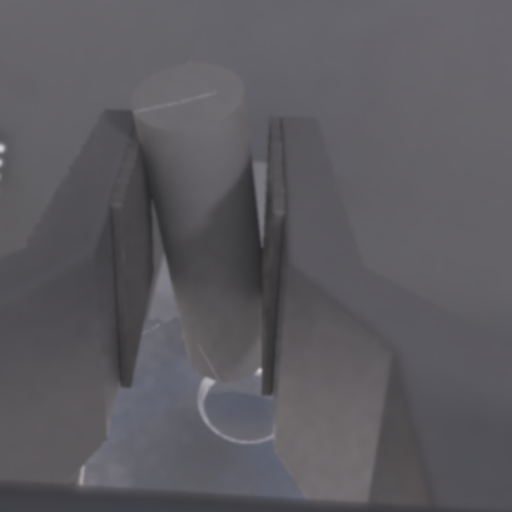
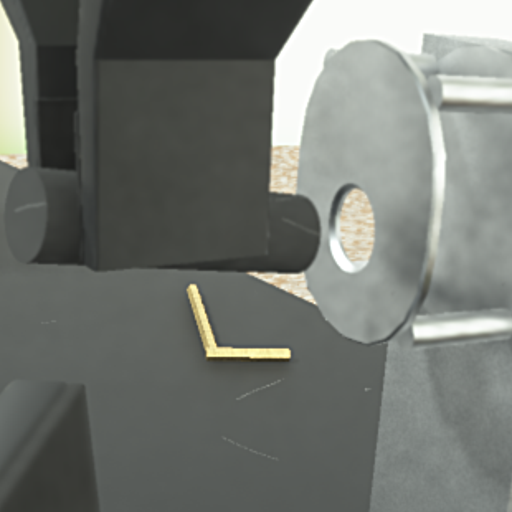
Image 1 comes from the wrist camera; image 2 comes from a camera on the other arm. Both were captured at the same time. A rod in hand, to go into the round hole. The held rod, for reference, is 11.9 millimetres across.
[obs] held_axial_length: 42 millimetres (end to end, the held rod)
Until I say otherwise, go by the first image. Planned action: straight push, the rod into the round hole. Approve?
No. Swing the rod's back end 8° right and 7° away from the camera, pivoting on its leading end. Move the rod 2.9 mm right. Then push it straight in.
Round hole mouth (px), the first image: (245, 399)
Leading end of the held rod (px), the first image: (229, 342)
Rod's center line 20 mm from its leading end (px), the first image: (212, 241)
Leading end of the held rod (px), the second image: (295, 234)
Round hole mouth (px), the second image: (350, 227)
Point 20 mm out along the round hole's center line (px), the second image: (233, 232)
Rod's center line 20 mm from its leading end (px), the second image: (179, 226)
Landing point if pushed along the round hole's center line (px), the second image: (360, 231)
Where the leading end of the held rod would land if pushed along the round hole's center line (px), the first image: (225, 397)
